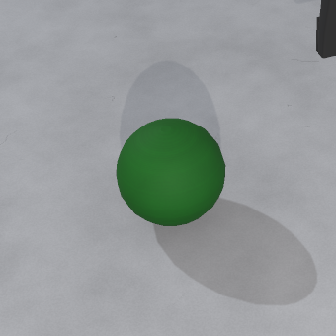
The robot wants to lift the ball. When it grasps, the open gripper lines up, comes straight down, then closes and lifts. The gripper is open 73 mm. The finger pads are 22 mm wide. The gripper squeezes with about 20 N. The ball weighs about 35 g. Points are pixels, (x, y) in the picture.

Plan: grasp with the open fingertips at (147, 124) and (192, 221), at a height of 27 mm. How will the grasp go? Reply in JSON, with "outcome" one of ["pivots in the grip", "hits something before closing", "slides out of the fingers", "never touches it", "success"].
{"outcome": "success"}
